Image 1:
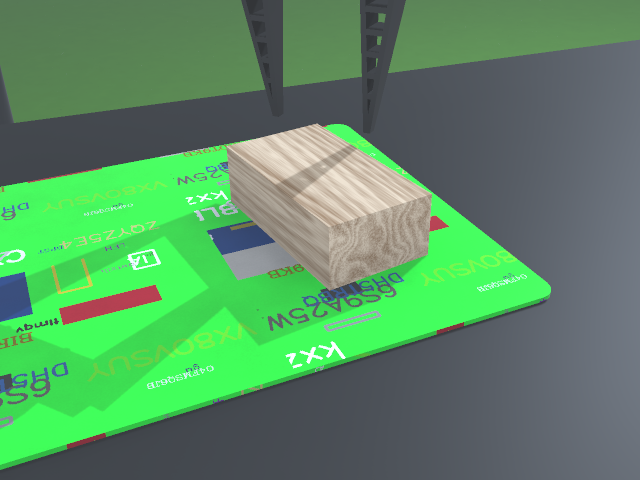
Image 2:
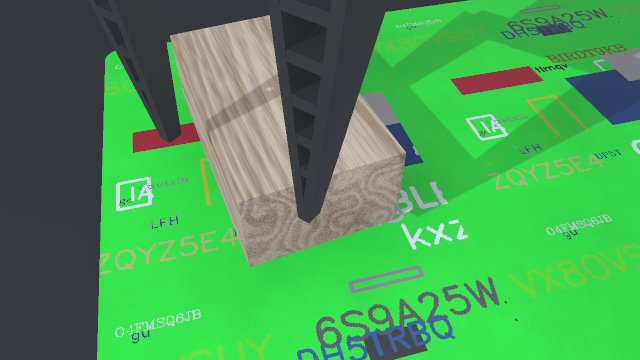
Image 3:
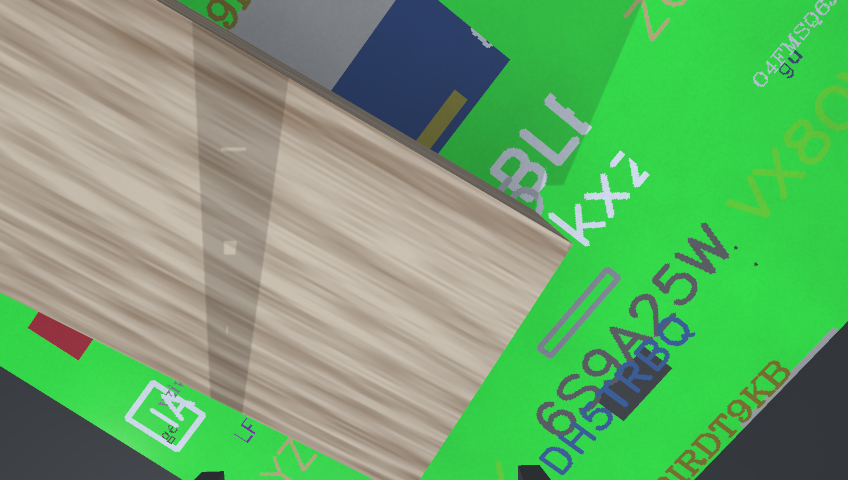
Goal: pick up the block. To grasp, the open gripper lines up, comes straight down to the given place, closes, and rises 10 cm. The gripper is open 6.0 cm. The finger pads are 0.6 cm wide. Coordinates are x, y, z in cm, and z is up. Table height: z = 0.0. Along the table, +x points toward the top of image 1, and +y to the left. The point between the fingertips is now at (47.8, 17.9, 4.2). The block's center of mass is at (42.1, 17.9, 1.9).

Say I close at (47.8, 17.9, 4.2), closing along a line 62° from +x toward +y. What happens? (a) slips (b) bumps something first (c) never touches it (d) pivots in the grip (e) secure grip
c
